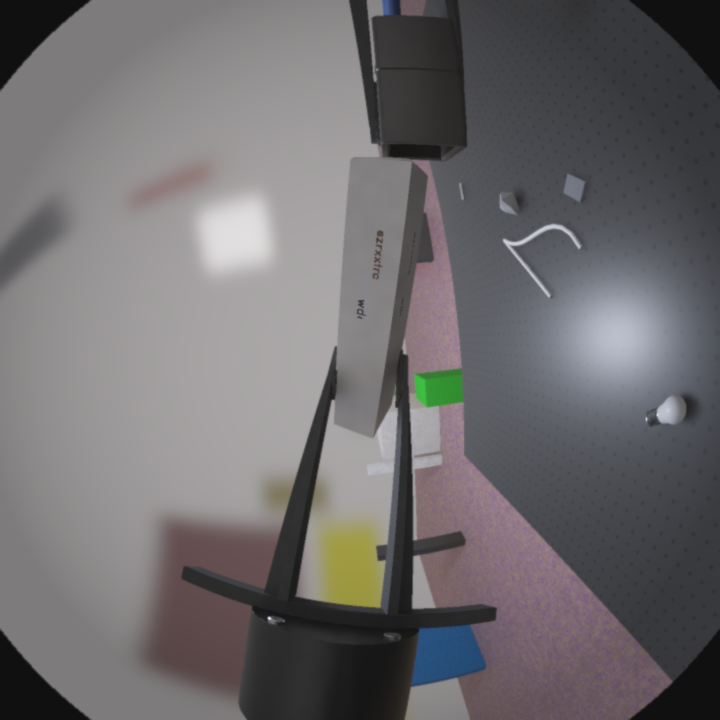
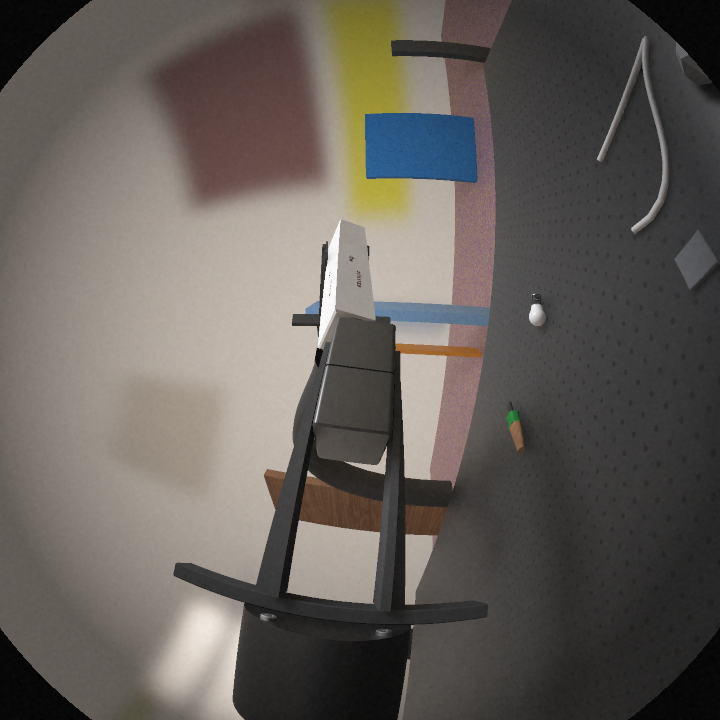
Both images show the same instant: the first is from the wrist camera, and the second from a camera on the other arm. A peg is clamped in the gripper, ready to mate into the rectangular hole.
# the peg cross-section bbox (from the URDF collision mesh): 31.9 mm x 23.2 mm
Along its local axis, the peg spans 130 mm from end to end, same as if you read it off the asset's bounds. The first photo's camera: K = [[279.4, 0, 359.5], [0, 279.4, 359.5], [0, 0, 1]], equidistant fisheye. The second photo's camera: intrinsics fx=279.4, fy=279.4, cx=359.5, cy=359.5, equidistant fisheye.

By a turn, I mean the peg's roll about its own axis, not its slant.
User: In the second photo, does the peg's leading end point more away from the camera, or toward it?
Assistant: toward

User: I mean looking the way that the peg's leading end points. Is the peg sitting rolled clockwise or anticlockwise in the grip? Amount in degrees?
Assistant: 18° anticlockwise

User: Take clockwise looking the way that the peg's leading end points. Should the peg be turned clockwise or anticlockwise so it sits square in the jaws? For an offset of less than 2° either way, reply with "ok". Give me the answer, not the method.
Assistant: clockwise

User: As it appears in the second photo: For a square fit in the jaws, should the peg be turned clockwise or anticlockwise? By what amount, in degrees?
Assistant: 18° anticlockwise
